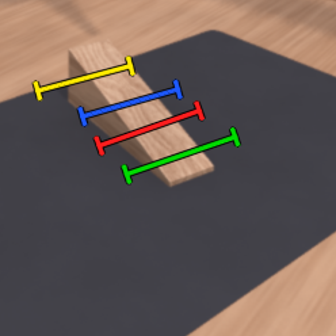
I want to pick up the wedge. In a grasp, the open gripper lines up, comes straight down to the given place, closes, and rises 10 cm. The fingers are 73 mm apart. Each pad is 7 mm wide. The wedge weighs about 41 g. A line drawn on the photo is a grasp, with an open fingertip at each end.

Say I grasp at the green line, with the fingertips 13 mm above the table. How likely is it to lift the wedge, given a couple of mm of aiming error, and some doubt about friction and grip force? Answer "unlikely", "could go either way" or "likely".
unlikely
